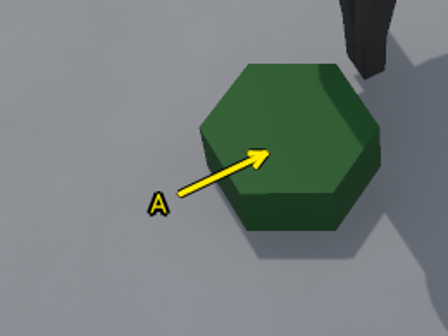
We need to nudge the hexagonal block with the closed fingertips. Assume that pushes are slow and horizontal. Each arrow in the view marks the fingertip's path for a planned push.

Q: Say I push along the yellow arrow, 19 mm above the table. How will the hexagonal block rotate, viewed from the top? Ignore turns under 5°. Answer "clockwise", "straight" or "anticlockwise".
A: straight
